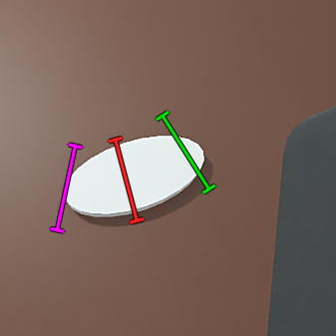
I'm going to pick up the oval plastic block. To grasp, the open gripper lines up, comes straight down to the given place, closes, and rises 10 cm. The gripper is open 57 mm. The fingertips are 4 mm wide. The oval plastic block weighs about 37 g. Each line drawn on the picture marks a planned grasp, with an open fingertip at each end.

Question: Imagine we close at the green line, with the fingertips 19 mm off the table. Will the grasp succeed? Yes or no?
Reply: No
